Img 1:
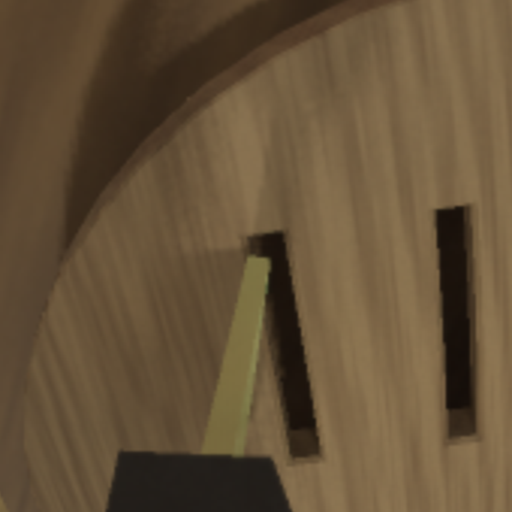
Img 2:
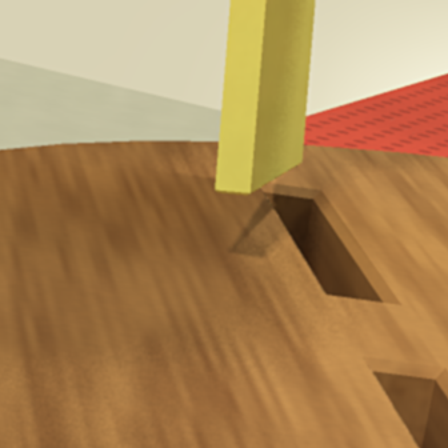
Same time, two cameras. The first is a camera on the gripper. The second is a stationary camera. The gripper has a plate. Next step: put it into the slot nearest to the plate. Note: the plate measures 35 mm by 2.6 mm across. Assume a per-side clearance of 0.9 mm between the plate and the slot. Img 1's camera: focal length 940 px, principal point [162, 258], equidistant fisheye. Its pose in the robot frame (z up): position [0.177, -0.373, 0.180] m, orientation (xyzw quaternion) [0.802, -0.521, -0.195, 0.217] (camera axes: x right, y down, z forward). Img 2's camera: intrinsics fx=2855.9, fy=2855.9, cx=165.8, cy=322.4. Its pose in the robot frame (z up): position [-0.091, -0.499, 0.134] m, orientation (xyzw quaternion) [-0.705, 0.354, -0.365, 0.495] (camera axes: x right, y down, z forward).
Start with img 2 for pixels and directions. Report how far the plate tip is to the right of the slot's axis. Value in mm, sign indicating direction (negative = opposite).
-5.6
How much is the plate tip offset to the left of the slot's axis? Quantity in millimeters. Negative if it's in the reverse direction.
5.6
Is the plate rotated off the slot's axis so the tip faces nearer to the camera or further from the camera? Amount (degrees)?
6° nearer
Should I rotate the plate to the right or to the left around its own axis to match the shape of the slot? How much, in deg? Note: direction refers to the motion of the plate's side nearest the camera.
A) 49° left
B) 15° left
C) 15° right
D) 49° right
C
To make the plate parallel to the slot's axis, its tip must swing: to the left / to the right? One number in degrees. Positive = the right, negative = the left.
-5
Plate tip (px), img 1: [243, 382]
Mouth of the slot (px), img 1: [288, 359]
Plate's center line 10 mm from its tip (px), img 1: [233, 431]
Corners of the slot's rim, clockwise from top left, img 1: [246, 239], [283, 234], [321, 458], [290, 462]
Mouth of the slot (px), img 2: [323, 238]
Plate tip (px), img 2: [261, 177]
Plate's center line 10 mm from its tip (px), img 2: [272, 49]
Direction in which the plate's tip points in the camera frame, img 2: [-0.08, 0.99, 0.13]
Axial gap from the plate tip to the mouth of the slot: 4.0 mm
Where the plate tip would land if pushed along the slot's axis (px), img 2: [252, 226]
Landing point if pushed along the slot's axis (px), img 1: [244, 361]
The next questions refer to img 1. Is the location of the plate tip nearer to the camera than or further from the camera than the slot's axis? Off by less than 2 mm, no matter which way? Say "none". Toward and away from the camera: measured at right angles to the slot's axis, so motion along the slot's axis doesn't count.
none
